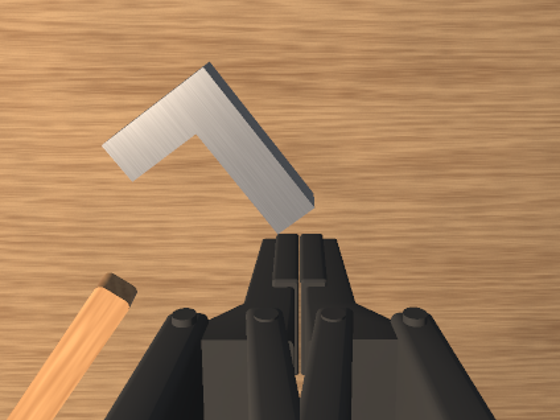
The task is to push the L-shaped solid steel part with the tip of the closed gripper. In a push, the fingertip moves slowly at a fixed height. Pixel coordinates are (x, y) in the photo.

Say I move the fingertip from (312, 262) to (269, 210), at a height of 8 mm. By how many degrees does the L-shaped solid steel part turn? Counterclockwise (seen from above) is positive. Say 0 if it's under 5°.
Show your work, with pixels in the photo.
In the photo, it goes mostly up.
The center of mass is at (215, 143).
The push's line passes through the center of mass.
Pushing up, through the center of mass, slides it with almost no turn.
Answer: 0
